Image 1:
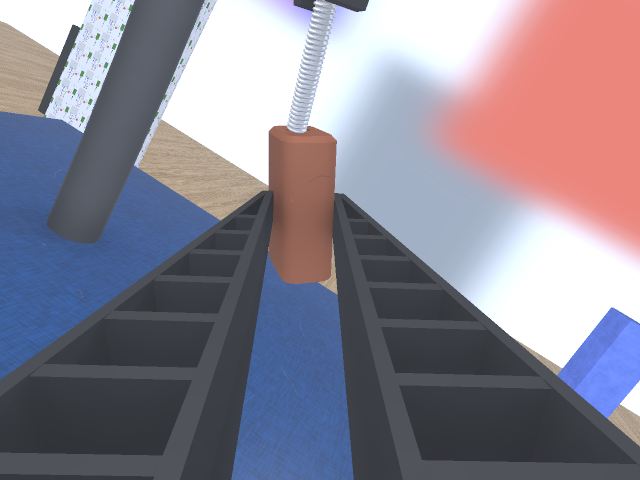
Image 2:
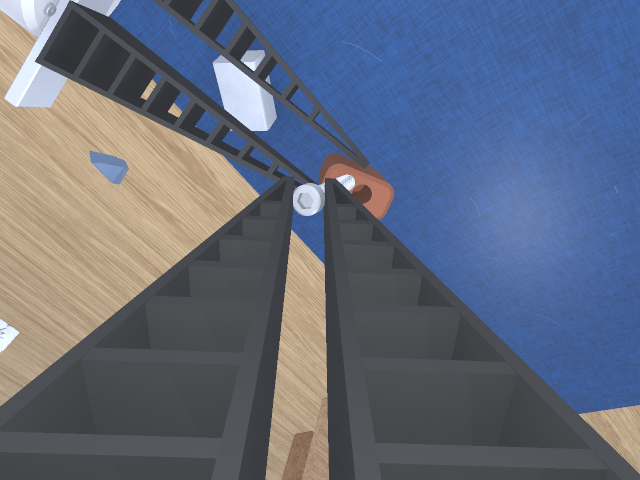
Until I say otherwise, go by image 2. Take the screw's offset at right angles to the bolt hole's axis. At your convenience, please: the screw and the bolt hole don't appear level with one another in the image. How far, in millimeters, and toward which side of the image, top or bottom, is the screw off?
Toward the top, 4.8 mm
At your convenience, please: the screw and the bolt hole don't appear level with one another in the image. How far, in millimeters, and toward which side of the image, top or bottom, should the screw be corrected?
Toward the bottom, 4.8 mm
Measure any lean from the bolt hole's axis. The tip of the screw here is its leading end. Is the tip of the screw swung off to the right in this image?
Yes.
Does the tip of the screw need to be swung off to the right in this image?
No.
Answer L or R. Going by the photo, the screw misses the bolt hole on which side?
L
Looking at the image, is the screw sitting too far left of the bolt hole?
Yes
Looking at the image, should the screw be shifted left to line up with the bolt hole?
No
